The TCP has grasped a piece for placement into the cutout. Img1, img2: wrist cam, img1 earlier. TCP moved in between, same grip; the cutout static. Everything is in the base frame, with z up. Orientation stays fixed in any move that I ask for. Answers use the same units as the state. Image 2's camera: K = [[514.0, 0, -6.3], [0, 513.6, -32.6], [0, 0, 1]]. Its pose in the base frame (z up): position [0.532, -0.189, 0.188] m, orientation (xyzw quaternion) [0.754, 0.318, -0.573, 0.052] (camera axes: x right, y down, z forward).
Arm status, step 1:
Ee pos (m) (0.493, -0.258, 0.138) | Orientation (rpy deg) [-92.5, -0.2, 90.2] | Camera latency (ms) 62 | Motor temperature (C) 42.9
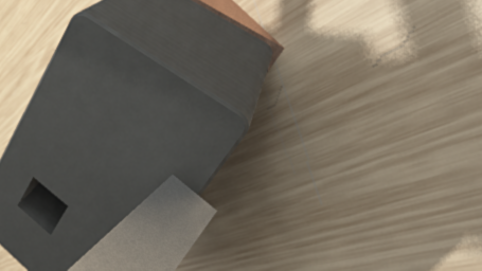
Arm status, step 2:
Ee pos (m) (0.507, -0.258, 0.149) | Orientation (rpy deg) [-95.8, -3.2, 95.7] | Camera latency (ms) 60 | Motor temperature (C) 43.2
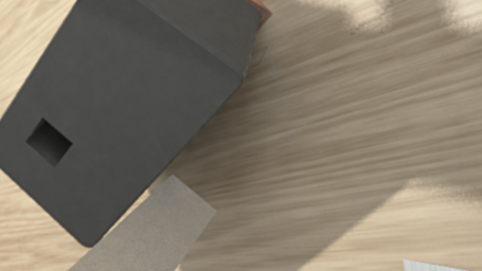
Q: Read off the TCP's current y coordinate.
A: -0.258
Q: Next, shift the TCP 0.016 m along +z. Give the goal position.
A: (0.507, -0.258, 0.165)
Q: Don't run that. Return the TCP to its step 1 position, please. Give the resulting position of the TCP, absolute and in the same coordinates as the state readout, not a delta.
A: (0.493, -0.258, 0.138)
